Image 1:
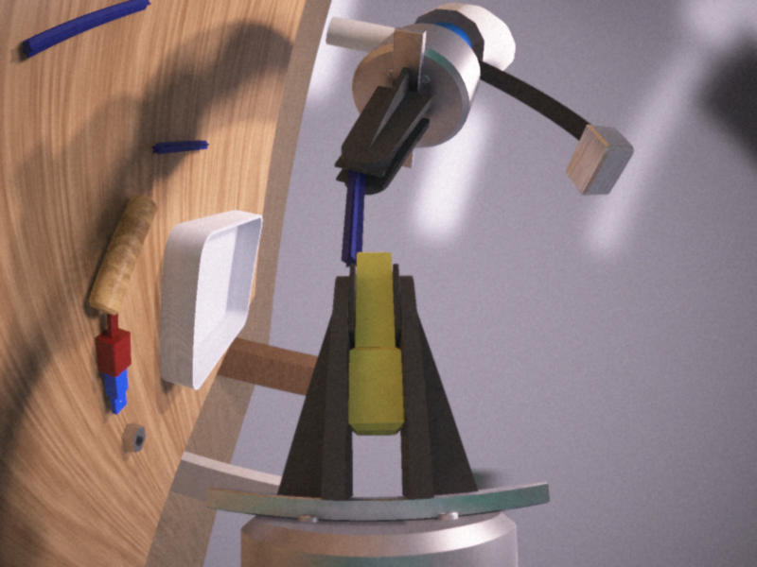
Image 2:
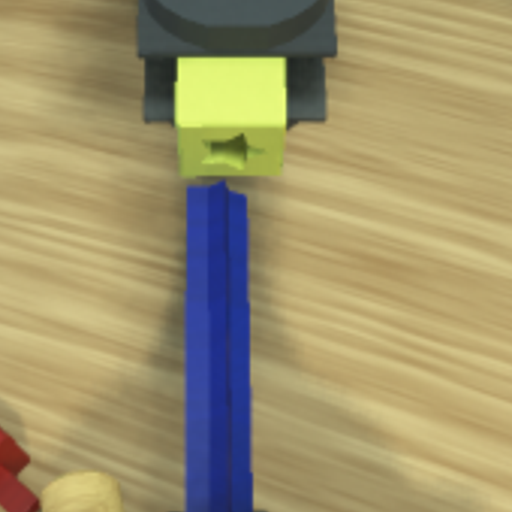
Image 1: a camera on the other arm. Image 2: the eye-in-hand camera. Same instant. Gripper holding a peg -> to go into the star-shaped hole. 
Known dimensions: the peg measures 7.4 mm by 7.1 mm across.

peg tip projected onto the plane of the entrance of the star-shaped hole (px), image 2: [213, 187]
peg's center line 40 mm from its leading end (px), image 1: [356, 185]
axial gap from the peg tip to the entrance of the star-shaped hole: 1.1 mm
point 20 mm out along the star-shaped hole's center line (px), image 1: [373, 219]
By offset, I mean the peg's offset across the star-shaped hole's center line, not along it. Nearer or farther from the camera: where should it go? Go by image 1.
nearer
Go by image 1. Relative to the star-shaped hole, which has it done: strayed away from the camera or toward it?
away
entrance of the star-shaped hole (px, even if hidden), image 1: [374, 261]
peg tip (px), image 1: [351, 262]
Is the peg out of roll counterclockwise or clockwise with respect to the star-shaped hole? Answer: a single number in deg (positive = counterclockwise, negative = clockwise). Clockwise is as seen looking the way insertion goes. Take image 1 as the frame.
0
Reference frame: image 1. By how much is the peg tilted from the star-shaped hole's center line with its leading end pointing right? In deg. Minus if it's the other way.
-1
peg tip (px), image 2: [214, 195]
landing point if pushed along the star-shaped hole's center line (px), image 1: [351, 265]
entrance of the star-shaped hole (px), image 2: [231, 152]
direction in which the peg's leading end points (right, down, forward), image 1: [0.00, 0.86, -0.51]
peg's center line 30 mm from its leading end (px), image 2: [215, 436]
